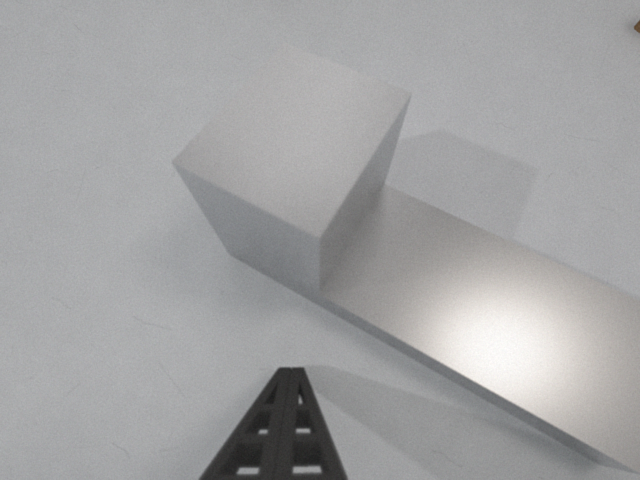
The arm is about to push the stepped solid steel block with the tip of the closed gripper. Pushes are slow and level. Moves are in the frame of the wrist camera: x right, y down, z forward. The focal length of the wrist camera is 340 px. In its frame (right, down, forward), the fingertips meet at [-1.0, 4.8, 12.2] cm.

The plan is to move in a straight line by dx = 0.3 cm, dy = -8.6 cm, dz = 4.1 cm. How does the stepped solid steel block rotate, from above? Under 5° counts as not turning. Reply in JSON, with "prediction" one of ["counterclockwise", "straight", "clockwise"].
{"prediction": "clockwise"}

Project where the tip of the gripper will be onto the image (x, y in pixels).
[304, 158]

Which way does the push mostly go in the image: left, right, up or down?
up

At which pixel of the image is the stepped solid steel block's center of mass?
[374, 237]

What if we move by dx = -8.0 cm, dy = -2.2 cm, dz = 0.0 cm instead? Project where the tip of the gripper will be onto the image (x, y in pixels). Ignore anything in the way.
[68, 310]

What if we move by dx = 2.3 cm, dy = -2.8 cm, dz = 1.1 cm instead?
[352, 289]

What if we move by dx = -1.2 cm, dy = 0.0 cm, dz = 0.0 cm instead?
[257, 372]
